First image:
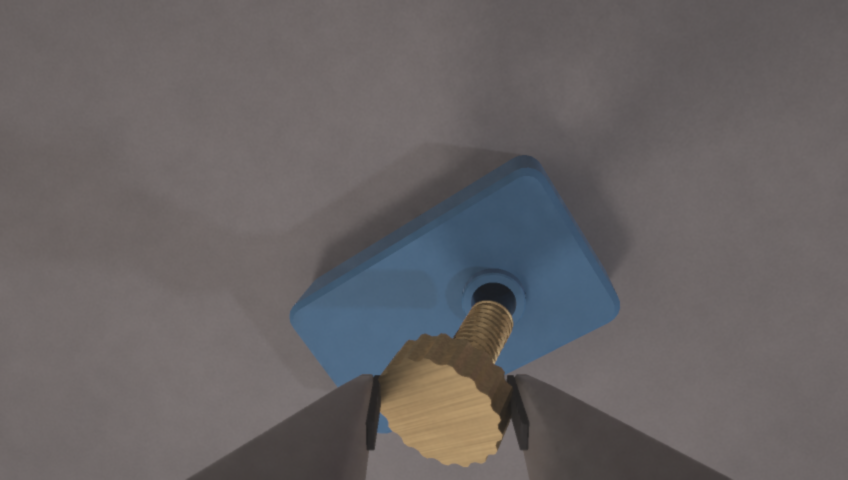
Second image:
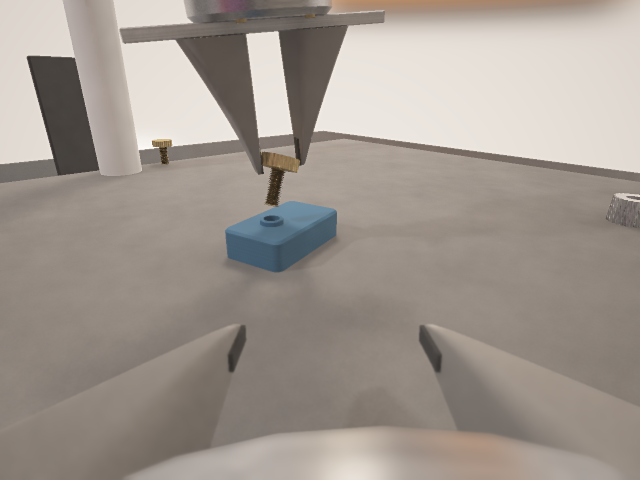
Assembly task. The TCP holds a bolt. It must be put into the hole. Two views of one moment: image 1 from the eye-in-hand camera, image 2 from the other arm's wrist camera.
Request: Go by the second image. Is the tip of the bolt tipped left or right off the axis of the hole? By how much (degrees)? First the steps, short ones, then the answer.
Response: Tip at (271, 205)
30 mm back along its center line: (280, 157)
If it were straight, that would be at (269, 156)
The difference has a component of 11.4 px right
At about 1.68 px/mm, that's 11.4 / 1.68 = 6.8 mm
Its tail end leans asin(6.8 / 30) = 13° that way, so its tip points left
Answer: left, 13 degrees

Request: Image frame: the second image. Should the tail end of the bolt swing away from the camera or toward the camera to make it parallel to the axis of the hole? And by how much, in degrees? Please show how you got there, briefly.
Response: If it were straight, the bolt would be seen about 72° from end-on
It's seen about 88° from end-on
Its tail end leans 88 - 72 = 16° away from the camera, so its tip points toward the camera
Answer: toward, 16 degrees
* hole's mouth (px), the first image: (493, 303)
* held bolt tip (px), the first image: (492, 318)
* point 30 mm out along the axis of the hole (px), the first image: (491, 369)
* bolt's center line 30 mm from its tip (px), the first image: (437, 412)
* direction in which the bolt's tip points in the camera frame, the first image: [0.41, -0.44, 0.80]
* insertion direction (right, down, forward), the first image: [0.13, -0.30, 0.95]
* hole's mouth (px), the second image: (271, 218)
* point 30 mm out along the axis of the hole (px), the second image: (269, 170)
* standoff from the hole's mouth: 8.2 mm
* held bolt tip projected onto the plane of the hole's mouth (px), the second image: (271, 218)
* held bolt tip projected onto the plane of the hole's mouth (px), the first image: (492, 303)

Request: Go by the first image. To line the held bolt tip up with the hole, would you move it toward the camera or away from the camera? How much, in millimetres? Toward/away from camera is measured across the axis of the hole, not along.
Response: 0.0 mm
